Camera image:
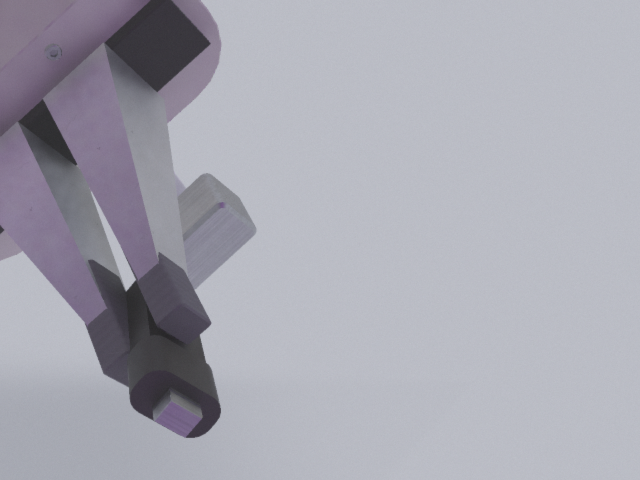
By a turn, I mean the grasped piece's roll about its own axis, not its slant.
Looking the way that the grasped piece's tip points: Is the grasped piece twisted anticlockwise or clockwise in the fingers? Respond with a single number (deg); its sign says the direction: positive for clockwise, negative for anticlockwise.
9
